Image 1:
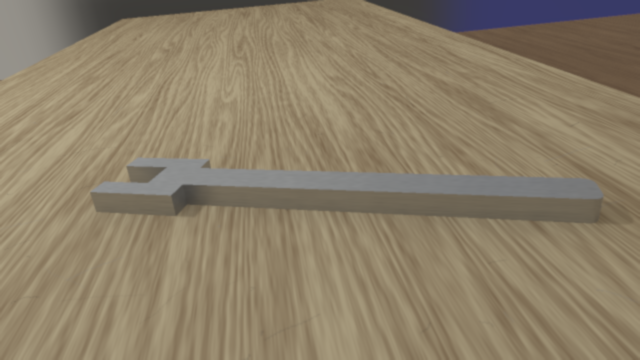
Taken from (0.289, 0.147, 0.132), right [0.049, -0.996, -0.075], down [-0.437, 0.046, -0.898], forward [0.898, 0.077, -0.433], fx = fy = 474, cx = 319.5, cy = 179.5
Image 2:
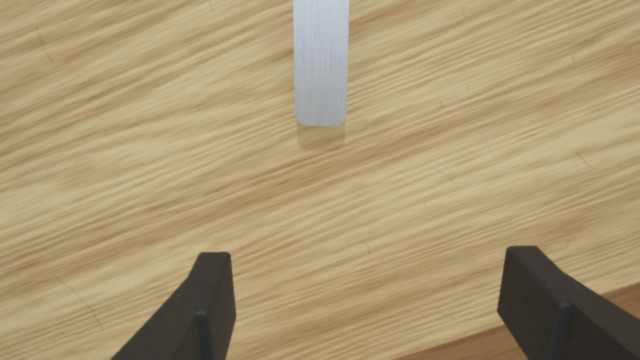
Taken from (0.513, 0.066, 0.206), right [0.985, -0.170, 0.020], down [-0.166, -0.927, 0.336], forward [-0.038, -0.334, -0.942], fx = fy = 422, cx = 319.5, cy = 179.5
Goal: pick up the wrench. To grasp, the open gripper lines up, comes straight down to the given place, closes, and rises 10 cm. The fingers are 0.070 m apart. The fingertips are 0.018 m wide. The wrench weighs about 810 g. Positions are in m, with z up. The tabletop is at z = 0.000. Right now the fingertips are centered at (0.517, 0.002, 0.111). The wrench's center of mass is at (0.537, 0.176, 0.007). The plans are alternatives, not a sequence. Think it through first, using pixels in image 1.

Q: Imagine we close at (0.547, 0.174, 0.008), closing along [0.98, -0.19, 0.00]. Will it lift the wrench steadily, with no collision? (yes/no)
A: Open fingertips: (294, 209) and (324, 157)
Their height above the table: 0.008 m
Way in: clear.
The fingers overlap it by 0.006 m from their tips.
Width at the pads: 0.023 m
Once gripped, the pads press on it head-on.
Weight: about 810 g
Center of mass: (307, 190), 0.001 m horizontally from the middle of where it's gripped
The pads can hold that.
Answer: yes

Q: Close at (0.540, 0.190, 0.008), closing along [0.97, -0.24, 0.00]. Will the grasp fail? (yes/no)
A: Open fingertips: (260, 216) and (302, 163)
Their height above the table: 0.008 m
Way in: clear.
The fingers overlap it by 0.006 m from their tips.
Width at the pads: 0.024 m
Once gripped, the pads press on it head-on.
Weight: about 810 g
Center of mass: (307, 190), 0.015 m horizontally from the middle of where it's gripped
The pads can hold that.
Answer: no

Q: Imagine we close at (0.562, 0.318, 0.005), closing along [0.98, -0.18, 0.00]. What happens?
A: Open fingertips: (60, 211) and (128, 163)
Their height above the table: 0.005 m
Way in: clear.
Between the pads: nothing. They close 0.008 m to the side of it.
Answer: The fingers miss it, and close on air.

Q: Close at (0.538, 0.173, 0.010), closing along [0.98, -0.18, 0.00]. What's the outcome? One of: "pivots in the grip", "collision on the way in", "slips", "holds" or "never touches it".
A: Open fingertips: (295, 214) and (324, 160)
Their height above the table: 0.010 m
Way in: clear.
The fingers overlap it by 0.004 m from their tips.
Width at the pads: 0.023 m
Once gripped, the pads press on it head-on.
Weight: about 810 g
Center of mass: (307, 190), 0.003 m horizontally from the middle of where it's gripped
The pads can hold that.
Answer: holds

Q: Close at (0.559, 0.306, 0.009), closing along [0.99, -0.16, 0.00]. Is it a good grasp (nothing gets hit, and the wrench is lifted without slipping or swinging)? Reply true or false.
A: Open fingertips: (74, 206) and (139, 158)
Their height above the table: 0.009 m
Way in: clear.
The fingers overlap it by 0.005 m from their tips.
Width at the pads: 0.051 m
Once gripped, the pads press on it head-on.
Weight: about 810 g
Center of mass: (307, 190), 0.127 m horizontally from the middle of where it's gripped
That's more twist than the pads can resist.
Answer: false

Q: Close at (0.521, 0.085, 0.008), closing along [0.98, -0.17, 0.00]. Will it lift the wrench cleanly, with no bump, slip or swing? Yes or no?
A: Open fingertips: (476, 228) and (468, 167)
Their height above the table: 0.008 m
Way in: clear.
The fingers overlap it by 0.006 m from their tips.
Width at the pads: 0.022 m
Once gripped, the pads press on it head-on.
Weight: about 810 g
Center of mass: (307, 190), 0.092 m horizontally from the middle of where it's gripped
That's more twist than the pads can resist.
Answer: No

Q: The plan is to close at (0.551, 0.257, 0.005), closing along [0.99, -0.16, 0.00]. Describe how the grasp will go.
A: Open fingertips: (152, 216) and (204, 165)
Their height above the table: 0.005 m
Way in: clear.
The fingers overlap it by 0.009 m from their tips.
Width at the pads: 0.051 m
Once gripped, the pads press on it head-on.
Weight: about 810 g
Center of mass: (307, 190), 0.080 m horizontally from the middle of where it's gripped
That's more twist than the pads can resist.
Answer: It swings in the fingers, since they grip too far from its center of mass.
